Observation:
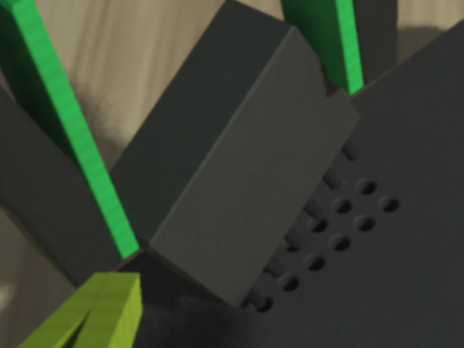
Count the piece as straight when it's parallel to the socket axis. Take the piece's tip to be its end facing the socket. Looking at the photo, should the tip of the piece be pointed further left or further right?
It should be pointed further left.

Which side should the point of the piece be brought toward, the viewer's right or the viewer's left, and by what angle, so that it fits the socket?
The viewer's left, 16.5°

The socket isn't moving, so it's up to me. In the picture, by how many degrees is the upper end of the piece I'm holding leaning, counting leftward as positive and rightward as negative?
16.5°

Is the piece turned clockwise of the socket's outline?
No.

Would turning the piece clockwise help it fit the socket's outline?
Yes.

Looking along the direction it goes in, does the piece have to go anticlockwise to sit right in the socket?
No

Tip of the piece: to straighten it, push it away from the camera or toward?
Toward

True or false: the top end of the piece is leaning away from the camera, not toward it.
False

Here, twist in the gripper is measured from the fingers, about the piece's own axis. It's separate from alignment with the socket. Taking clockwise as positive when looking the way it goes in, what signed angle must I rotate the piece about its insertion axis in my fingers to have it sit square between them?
10.2°

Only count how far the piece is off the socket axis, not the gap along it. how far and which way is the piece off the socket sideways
3 mm left

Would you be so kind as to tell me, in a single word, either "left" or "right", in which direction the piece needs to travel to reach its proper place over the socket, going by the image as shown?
right
